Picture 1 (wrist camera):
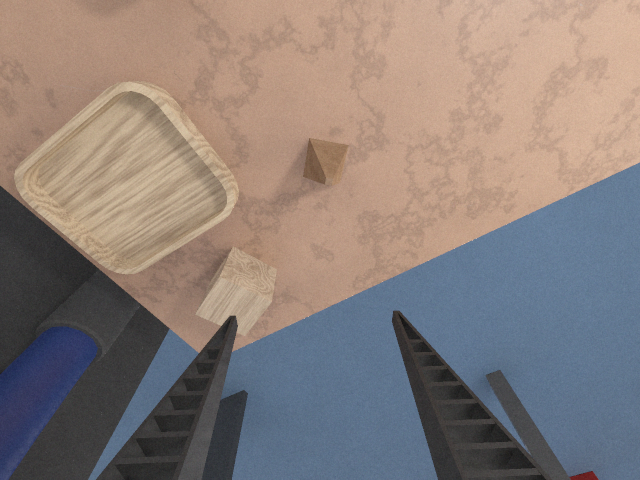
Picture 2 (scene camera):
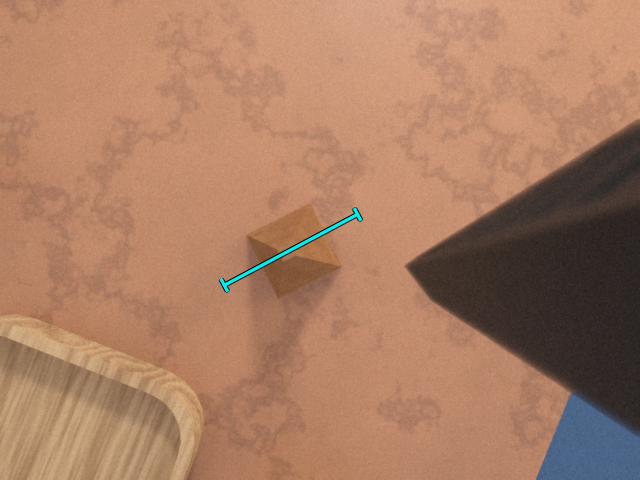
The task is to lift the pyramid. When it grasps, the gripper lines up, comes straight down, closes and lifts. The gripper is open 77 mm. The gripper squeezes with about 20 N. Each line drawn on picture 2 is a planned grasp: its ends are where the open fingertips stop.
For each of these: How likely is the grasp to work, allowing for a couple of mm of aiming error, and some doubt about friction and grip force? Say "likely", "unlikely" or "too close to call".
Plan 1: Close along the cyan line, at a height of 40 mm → likely
